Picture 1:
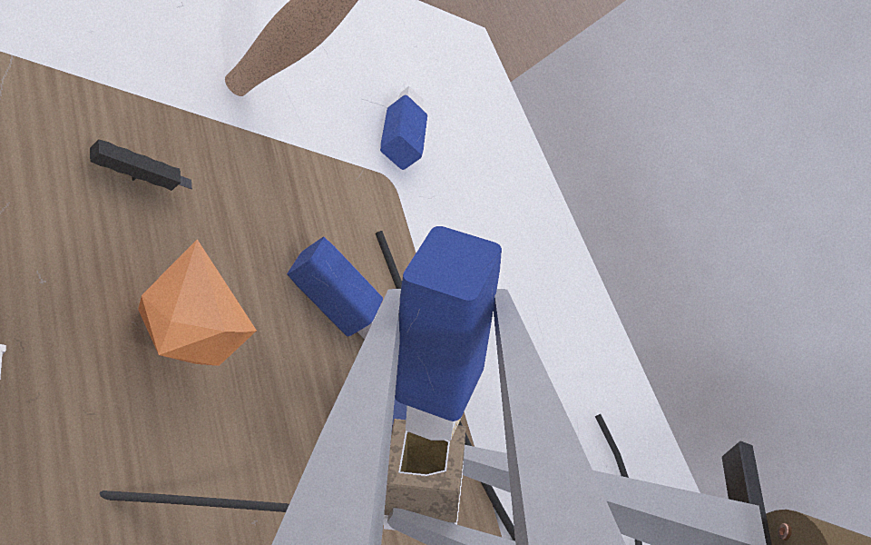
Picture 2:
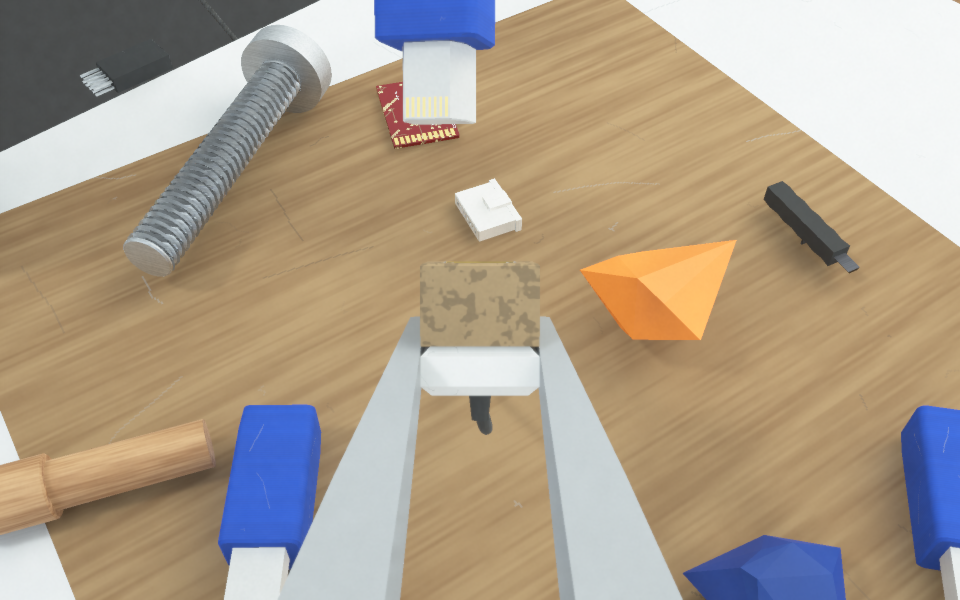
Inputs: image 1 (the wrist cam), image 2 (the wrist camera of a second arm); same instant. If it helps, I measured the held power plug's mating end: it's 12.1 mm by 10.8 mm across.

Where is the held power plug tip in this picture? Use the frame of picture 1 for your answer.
(435, 419)
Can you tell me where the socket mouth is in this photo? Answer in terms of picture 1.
(425, 453)
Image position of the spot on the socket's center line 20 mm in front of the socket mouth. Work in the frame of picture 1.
(425, 407)
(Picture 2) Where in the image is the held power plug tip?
(436, 122)
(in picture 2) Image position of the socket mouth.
(480, 262)
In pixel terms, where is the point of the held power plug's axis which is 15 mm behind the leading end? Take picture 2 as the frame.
(436, 38)
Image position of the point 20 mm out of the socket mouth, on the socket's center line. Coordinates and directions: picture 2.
(480, 155)
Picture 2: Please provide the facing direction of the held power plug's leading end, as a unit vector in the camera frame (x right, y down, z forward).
[0.00, 0.99, 0.11]
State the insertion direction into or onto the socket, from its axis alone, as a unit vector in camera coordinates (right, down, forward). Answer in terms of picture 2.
[0.00, 1.00, 0.06]
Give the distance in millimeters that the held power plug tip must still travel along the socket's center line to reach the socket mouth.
25.8 mm
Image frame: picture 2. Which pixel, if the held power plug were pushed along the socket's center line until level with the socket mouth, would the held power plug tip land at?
(436, 262)
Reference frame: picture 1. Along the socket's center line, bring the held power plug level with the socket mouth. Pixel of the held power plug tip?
(434, 480)
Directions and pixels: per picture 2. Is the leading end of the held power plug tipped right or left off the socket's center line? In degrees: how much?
Left, 0.2°
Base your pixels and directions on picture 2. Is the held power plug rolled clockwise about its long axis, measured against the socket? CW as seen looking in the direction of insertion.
Yes
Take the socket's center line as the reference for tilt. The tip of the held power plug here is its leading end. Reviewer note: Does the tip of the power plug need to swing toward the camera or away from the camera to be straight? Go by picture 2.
The tip needs to swing 2.9° toward the camera.
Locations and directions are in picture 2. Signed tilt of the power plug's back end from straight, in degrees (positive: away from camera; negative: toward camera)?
-2.9°
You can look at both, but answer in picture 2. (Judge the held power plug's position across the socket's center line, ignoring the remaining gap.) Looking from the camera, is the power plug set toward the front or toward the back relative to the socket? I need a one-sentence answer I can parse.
It is set toward the front.
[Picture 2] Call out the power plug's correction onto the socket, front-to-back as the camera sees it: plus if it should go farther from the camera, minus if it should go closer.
+3.2 mm
